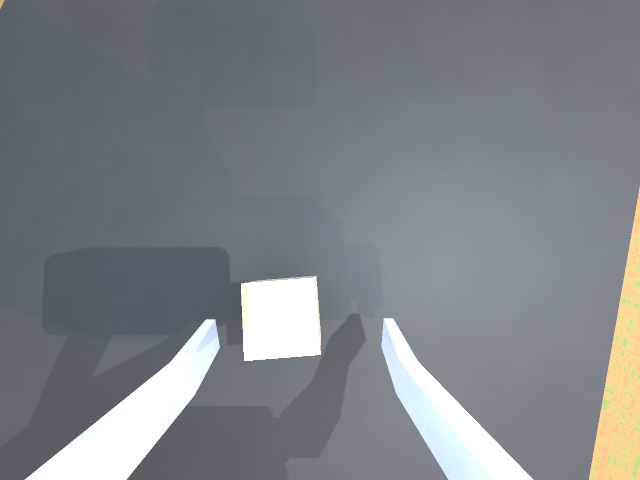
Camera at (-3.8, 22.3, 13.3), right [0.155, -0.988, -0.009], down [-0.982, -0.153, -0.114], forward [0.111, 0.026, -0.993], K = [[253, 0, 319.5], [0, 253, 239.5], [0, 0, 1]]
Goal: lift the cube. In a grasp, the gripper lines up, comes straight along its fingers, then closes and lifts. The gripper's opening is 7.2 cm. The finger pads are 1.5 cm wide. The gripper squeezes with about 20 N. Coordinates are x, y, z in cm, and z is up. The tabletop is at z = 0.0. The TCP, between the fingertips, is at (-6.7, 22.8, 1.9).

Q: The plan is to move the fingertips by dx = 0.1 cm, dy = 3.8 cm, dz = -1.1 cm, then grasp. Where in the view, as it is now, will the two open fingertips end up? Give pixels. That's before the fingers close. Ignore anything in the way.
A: (150, 313) and (298, 312)

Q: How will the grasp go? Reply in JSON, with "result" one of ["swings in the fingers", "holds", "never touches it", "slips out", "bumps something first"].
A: {"result": "bumps something first"}

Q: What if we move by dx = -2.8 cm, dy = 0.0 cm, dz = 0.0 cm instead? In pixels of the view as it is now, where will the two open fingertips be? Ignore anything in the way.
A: (204, 401) and (374, 400)

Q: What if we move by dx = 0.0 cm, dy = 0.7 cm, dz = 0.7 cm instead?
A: (193, 335) and (369, 334)
